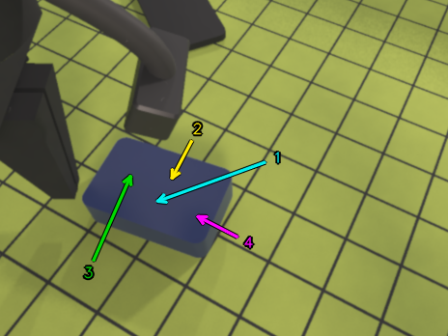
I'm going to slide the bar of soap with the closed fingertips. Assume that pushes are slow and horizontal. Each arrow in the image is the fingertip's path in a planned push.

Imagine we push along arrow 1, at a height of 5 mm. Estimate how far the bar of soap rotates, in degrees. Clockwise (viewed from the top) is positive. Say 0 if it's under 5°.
19
